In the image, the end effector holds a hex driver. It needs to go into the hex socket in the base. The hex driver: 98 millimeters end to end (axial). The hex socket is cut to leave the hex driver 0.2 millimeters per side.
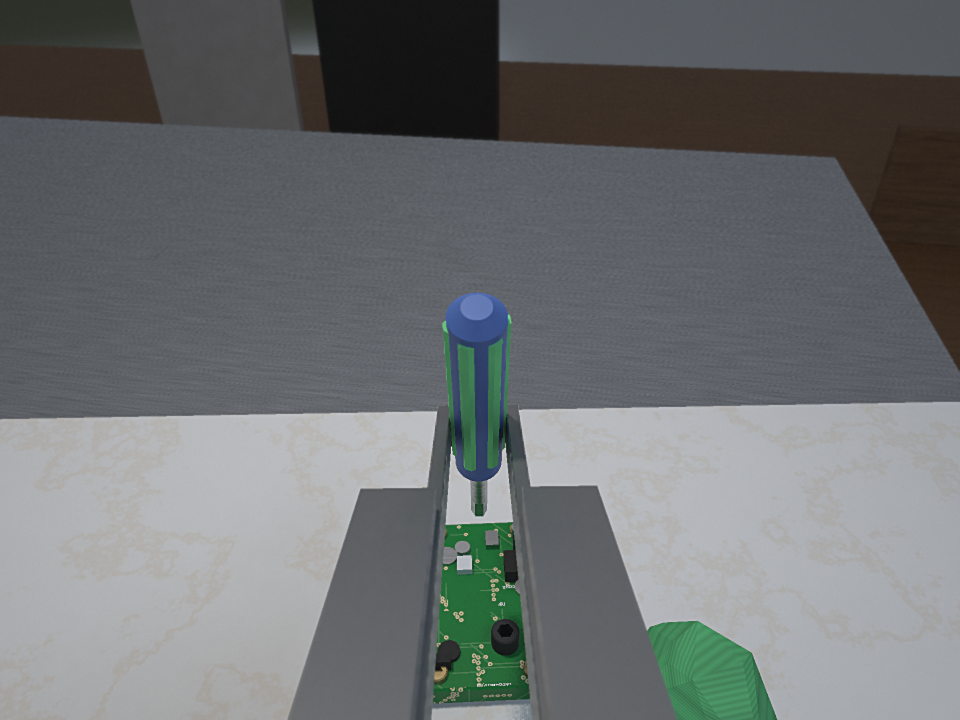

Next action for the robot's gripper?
Tilt the hex driver's back end 19.2 degrees away from the viewer, pivoting on its lower end. Move the hex driver 8.1 mm to the right and 13.9 mm toward the viewer. Then slide it straight in.
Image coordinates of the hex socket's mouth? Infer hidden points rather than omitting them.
(505, 630)
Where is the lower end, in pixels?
(479, 510)
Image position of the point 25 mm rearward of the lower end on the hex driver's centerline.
(478, 473)
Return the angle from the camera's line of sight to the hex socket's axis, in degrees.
33.7 degrees
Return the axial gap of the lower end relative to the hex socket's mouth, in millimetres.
41.1 mm
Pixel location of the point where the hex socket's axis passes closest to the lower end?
(506, 546)
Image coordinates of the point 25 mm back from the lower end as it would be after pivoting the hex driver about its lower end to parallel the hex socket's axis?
(478, 449)
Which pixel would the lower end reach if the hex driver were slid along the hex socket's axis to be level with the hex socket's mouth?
(480, 594)
